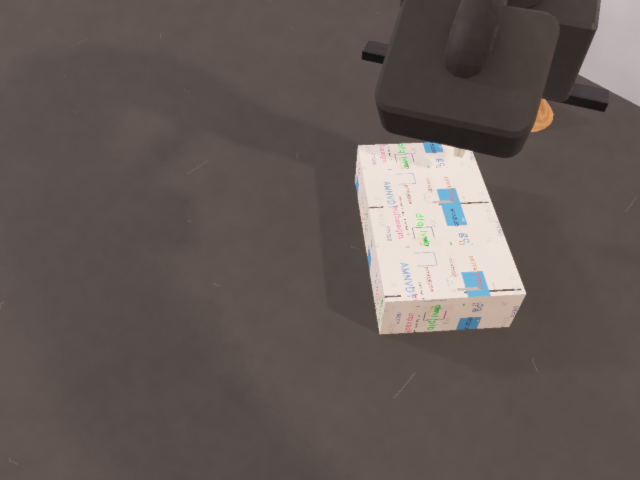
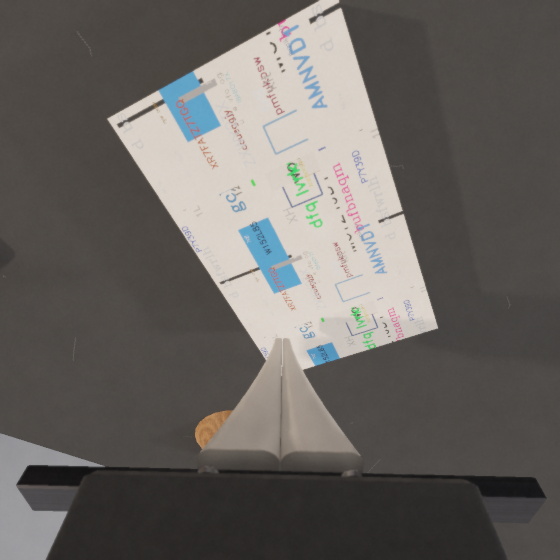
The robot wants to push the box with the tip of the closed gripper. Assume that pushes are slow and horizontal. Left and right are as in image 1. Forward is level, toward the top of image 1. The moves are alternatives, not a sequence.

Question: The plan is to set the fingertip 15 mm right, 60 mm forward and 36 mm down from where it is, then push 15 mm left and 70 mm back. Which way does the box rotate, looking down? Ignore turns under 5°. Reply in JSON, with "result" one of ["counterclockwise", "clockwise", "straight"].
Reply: {"result": "clockwise"}

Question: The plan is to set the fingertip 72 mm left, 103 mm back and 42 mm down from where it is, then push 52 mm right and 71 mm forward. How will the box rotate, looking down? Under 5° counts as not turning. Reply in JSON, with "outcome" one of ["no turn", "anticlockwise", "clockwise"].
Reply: {"outcome": "anticlockwise"}

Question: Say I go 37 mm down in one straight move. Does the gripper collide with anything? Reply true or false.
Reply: true

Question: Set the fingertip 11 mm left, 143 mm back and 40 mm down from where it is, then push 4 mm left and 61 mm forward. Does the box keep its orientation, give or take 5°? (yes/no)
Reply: yes

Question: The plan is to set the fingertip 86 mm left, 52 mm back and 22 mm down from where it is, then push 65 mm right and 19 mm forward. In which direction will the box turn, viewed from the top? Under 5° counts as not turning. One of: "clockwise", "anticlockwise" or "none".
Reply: none

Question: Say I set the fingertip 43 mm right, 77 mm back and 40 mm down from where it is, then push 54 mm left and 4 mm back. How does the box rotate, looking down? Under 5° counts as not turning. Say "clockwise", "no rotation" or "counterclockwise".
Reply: clockwise

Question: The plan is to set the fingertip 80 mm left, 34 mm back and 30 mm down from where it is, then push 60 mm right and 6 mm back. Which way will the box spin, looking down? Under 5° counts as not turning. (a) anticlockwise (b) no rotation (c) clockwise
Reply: a

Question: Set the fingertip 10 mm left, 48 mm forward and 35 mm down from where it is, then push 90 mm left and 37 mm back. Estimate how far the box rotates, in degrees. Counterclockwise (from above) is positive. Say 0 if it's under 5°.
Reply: 13

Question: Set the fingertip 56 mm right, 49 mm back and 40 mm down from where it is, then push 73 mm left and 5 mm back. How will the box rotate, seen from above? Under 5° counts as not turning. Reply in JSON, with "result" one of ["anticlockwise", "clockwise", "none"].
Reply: {"result": "clockwise"}

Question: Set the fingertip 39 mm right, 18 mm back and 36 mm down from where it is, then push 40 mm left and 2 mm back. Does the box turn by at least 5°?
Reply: Yes
